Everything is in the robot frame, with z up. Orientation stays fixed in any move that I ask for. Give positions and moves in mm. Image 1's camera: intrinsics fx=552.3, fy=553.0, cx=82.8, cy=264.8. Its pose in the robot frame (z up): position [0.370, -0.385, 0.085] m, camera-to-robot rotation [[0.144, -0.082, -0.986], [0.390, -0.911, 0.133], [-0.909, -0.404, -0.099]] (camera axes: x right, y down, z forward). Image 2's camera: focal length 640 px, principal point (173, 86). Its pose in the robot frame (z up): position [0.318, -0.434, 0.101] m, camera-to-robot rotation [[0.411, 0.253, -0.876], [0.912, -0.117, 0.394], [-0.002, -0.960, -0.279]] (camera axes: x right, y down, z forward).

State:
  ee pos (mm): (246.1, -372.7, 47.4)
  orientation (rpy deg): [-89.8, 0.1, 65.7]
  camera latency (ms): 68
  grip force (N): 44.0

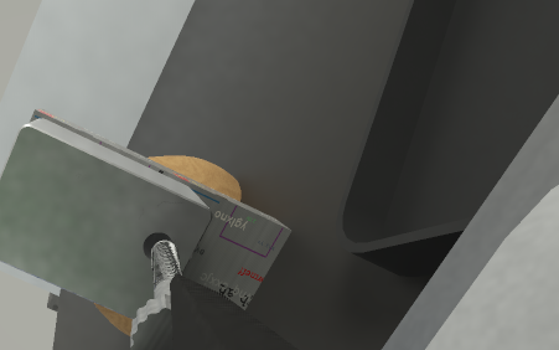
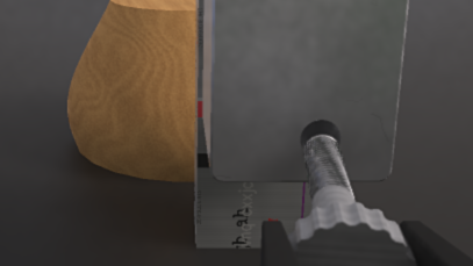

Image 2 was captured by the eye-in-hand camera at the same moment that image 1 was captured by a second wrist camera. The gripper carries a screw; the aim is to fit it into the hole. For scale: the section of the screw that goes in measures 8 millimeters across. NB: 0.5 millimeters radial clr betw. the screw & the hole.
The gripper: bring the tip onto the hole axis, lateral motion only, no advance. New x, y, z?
(246.1, -372.6, 49.4)
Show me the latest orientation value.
[-89.8, 0.1, 65.7]
